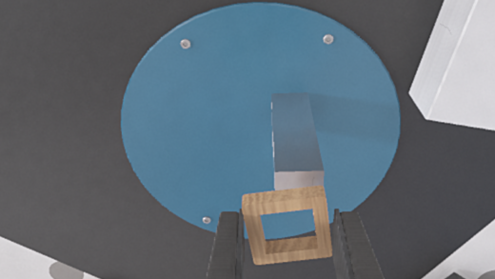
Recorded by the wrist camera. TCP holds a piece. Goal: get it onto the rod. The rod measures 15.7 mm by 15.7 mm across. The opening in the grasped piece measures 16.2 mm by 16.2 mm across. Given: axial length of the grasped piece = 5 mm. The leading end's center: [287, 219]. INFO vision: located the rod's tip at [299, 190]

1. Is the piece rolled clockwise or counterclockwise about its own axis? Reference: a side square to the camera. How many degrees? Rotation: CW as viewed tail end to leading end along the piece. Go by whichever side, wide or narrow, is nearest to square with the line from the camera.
4° counterclockwise

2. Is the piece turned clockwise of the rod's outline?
No.

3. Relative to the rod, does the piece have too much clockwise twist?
No.

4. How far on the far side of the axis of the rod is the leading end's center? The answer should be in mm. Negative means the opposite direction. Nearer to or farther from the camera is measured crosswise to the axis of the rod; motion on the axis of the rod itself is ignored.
2.2

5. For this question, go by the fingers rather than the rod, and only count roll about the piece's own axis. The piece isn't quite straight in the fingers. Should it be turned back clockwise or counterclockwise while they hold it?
It should be turned back clockwise, 9 degrees.

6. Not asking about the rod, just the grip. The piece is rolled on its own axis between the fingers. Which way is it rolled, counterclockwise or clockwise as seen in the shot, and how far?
Counterclockwise, 9°

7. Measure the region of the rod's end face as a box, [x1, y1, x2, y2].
[274, 170, 324, 209]

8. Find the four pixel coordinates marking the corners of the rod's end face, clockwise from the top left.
[274, 172], [324, 170], [322, 208], [275, 209]

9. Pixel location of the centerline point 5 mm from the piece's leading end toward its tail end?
[288, 232]

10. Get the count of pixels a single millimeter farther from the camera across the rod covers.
2.4

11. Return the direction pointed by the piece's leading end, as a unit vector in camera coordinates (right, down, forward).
[0.00, -0.44, 0.90]

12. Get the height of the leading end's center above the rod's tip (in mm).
10.2

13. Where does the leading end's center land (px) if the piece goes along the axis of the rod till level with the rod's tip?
[285, 196]
